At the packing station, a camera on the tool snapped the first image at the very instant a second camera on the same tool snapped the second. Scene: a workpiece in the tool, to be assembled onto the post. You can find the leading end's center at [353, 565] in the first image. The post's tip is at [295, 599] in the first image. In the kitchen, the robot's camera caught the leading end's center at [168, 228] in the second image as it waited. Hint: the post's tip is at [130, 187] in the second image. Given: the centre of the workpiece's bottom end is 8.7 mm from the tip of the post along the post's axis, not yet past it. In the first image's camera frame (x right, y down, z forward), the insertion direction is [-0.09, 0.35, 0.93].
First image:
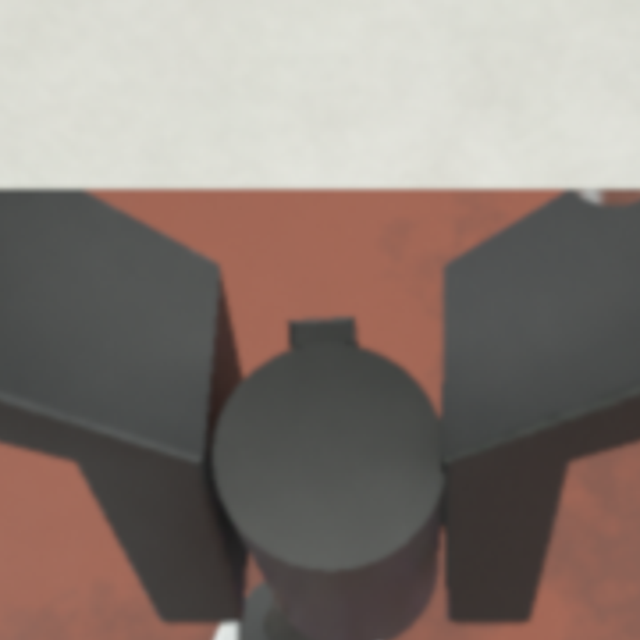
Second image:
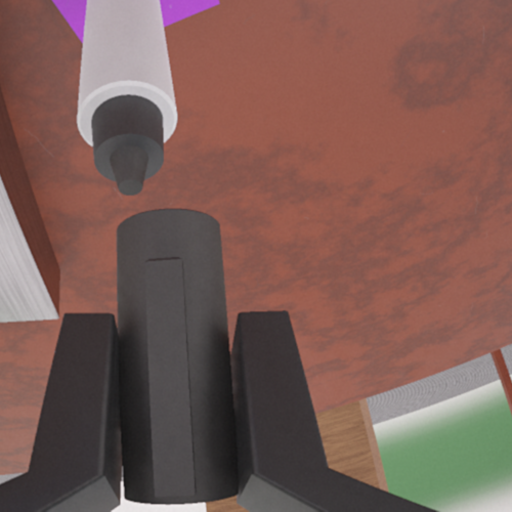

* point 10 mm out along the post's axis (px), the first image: [294, 554]
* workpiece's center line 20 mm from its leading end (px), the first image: [343, 517]
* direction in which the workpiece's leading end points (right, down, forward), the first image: [-0.04, 0.10, 0.99]
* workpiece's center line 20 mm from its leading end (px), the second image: [174, 361]
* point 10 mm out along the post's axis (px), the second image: [133, 237]
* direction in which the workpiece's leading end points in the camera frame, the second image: [-0.05, -0.92, 0.38]
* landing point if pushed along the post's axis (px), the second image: [163, 186]
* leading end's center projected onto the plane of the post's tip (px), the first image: [351, 603]
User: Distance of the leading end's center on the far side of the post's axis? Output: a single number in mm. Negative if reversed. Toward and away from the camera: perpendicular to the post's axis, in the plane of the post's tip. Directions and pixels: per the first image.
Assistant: 0
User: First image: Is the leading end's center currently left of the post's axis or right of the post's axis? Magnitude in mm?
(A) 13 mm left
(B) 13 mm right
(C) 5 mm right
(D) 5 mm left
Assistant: C
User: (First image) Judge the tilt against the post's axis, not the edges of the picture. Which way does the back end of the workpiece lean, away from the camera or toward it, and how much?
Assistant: Toward the camera, 15 degrees.
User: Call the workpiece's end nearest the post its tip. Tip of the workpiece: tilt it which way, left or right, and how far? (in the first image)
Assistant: 3° to the left
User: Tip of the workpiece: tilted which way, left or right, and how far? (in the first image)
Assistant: 3° to the right
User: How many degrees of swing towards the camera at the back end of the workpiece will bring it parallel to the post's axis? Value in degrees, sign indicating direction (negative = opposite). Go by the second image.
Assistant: 15
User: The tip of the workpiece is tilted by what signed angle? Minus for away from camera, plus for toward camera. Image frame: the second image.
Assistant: +15°
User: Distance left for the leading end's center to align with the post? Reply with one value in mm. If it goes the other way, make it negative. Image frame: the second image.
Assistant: 5
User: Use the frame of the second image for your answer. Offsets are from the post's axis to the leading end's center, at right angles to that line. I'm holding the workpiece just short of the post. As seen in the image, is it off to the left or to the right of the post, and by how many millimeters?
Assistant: To the right, 5 mm
